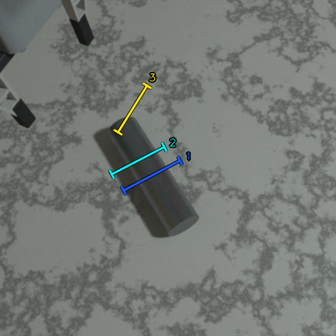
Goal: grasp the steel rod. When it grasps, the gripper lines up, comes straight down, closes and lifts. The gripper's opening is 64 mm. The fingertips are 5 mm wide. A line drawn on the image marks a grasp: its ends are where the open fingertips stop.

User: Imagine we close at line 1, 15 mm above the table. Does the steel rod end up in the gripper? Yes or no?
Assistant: Yes
